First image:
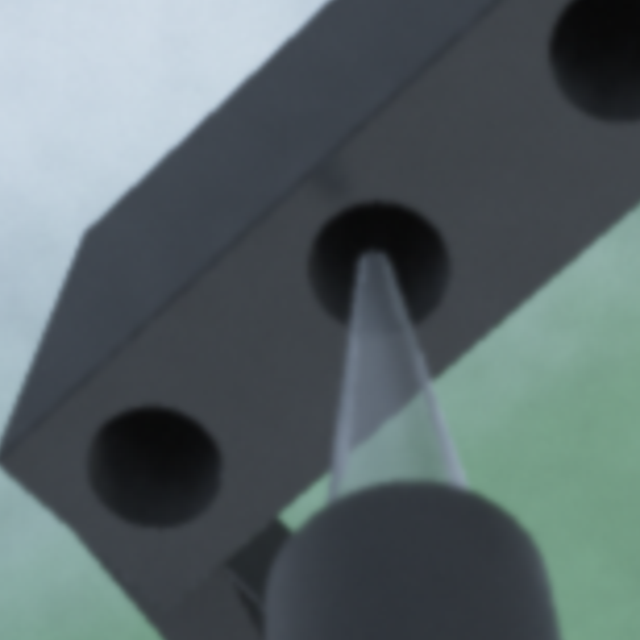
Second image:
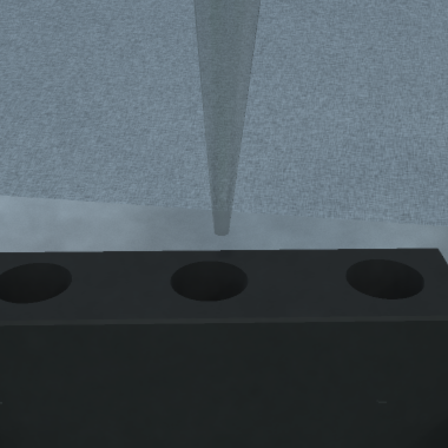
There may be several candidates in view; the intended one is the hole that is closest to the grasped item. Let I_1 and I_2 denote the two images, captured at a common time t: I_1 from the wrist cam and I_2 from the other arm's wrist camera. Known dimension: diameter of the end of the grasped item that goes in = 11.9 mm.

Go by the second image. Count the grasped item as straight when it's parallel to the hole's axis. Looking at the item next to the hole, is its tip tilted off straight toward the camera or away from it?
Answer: Its tip is tilted off away from the camera.
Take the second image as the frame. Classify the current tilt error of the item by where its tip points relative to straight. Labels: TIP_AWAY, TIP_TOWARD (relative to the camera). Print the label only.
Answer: TIP_AWAY
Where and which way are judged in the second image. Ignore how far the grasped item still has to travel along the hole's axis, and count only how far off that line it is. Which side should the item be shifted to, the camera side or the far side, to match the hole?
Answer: The camera side, 2.4 mm.
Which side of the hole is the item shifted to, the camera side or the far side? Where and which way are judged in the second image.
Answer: The far side, 2.4 mm.
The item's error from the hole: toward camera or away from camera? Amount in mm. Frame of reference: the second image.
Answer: Away from camera, 2.4 mm.
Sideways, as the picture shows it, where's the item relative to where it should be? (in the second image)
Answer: Too far right
